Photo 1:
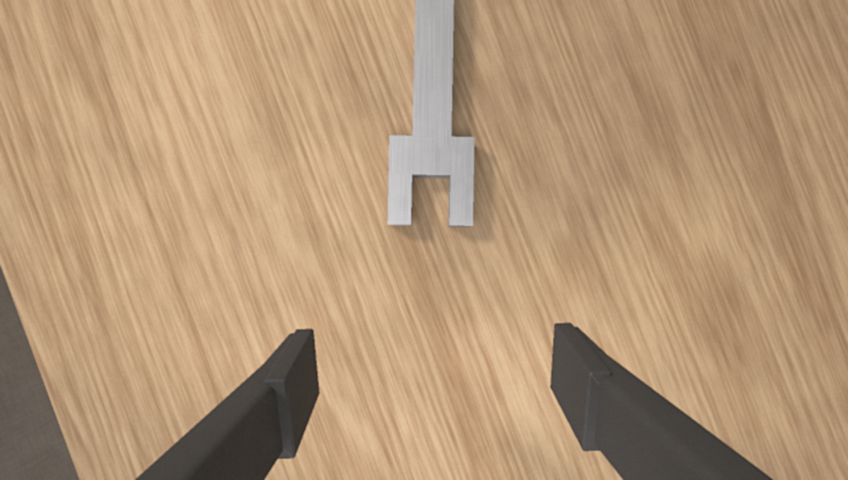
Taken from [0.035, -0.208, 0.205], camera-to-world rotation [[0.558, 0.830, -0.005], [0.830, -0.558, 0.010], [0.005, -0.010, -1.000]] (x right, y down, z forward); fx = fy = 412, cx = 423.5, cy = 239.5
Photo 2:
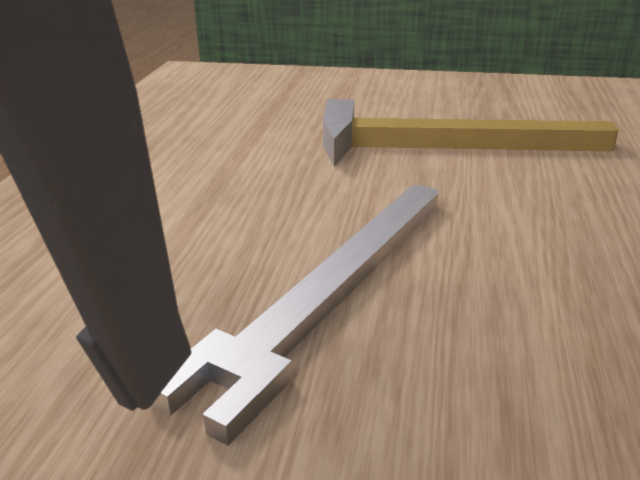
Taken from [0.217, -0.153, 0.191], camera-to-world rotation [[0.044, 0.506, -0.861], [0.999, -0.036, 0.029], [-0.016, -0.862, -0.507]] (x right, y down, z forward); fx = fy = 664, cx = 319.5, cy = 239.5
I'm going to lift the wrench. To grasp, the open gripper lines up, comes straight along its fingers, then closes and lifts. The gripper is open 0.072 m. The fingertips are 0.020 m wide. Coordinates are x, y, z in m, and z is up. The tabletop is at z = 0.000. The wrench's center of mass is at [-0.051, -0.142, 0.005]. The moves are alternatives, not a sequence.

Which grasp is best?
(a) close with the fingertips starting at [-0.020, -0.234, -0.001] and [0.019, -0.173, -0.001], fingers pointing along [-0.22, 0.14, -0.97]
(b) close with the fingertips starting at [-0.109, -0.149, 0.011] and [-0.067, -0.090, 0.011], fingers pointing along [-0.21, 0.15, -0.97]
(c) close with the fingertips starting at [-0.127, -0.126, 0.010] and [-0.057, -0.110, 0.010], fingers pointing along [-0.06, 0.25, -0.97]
(b)
